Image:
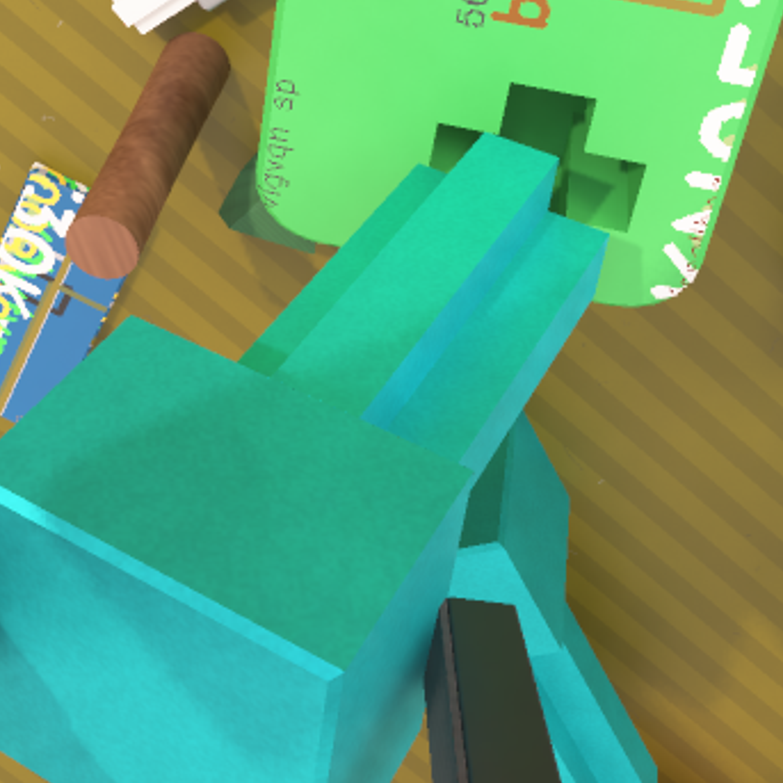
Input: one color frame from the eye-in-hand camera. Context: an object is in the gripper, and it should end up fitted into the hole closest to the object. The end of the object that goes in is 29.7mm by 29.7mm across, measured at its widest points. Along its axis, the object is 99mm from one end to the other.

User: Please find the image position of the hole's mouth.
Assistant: (532, 177)

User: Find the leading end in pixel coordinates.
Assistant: (508, 224)

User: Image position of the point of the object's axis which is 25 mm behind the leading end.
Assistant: (438, 314)

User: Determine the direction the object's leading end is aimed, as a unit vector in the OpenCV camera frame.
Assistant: [0.52, -0.43, 0.74]

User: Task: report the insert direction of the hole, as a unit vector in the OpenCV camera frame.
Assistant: [0.24, -0.49, 0.84]

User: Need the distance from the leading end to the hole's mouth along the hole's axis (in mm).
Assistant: 8.6

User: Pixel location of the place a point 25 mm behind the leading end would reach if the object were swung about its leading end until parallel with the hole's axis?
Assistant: (494, 330)

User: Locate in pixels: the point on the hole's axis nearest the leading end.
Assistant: (529, 209)

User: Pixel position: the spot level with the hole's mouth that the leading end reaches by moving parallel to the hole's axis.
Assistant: (512, 191)

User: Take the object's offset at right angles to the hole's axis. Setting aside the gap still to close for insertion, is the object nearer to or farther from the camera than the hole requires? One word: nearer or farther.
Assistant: farther

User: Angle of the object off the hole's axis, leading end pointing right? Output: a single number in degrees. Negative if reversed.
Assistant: 17.8

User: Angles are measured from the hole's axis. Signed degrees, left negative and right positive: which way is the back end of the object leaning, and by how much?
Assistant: -17.8°

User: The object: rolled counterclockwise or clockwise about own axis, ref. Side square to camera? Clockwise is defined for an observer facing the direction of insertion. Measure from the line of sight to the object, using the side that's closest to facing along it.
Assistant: counterclockwise
